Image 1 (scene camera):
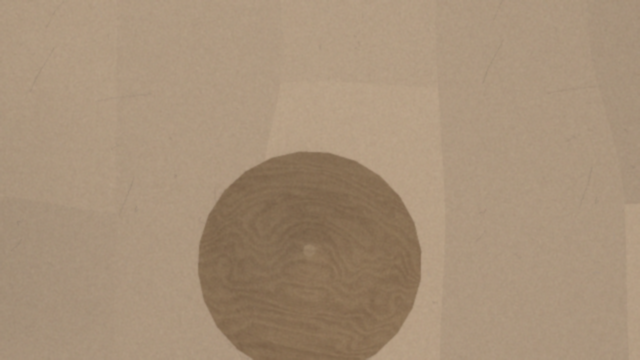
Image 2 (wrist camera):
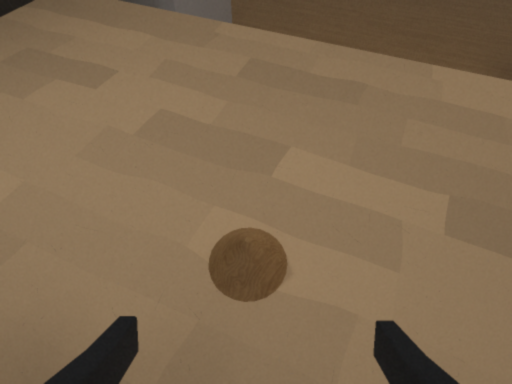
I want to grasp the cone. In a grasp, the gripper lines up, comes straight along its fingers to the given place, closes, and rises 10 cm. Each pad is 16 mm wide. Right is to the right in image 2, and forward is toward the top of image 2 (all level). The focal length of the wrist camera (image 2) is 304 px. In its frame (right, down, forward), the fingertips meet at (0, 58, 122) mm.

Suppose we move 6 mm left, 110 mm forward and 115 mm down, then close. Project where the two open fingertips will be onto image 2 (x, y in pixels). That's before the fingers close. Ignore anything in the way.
(198, 233) and (301, 234)

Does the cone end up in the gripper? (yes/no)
no
